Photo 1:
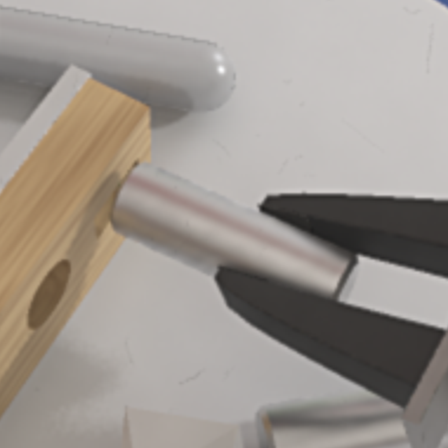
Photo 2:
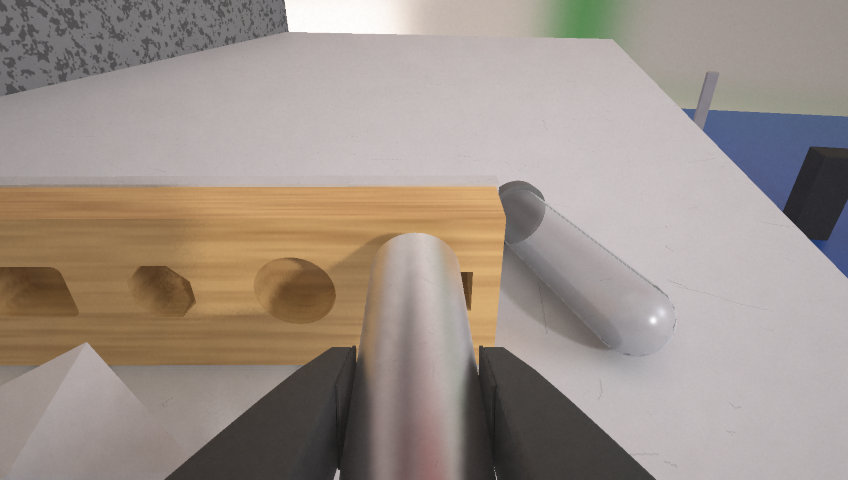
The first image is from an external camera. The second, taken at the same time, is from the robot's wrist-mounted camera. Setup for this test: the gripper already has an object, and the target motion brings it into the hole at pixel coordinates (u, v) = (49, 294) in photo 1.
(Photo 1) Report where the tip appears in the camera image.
[126, 195]
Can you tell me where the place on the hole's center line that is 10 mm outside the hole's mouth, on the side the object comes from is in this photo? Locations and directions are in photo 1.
[74, 307]
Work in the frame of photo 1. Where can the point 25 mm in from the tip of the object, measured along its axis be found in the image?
[191, 224]
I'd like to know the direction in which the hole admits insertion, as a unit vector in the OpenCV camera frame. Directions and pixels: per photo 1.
[-0.88, -0.45, 0.17]
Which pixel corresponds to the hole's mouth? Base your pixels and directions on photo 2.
[294, 292]
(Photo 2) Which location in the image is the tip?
[415, 268]
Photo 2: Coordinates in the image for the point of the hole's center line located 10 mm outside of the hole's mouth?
[287, 311]
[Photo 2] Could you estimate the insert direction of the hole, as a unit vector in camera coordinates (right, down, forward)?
[0.00, -0.50, 0.87]
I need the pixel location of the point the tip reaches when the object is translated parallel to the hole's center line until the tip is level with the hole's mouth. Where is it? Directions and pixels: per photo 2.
[415, 257]
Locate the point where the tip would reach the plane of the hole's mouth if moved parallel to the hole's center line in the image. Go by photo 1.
[109, 186]
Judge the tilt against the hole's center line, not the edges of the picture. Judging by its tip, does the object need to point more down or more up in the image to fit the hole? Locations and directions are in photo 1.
up
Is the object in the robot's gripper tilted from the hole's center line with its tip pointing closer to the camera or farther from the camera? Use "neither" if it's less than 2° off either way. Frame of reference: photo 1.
neither
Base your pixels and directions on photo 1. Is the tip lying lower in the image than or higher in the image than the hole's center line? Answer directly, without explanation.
higher
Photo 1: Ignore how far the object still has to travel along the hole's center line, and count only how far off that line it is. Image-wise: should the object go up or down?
Down
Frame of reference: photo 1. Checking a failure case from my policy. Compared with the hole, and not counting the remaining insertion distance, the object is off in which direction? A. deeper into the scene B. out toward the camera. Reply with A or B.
A
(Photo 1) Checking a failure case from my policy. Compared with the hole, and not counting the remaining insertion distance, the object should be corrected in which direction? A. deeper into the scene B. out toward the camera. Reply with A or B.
B
